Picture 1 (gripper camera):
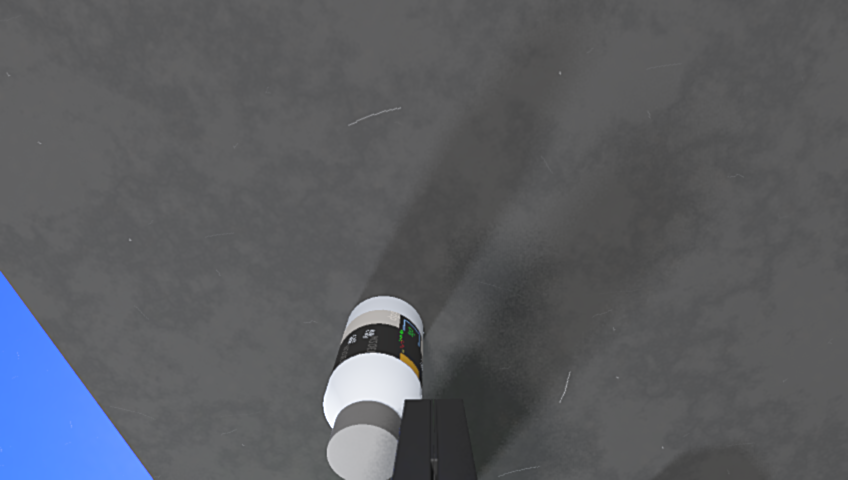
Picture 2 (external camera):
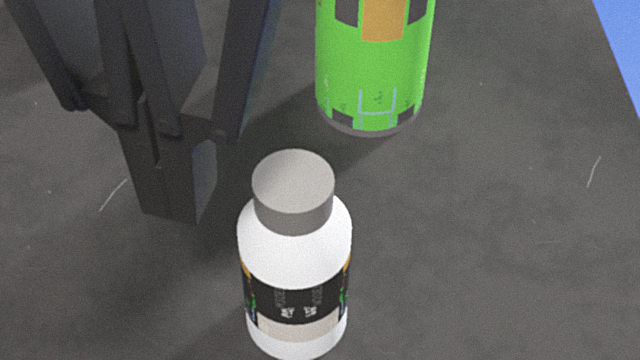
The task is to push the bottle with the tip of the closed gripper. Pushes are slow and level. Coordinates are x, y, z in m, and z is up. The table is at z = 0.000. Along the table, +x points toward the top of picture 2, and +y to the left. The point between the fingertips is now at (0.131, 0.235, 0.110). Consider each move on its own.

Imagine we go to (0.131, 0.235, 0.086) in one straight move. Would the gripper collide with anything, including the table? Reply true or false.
false

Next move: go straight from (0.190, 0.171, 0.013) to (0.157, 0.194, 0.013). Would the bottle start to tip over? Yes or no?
No

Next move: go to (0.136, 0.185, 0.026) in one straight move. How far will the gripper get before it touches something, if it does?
About 0.045 m
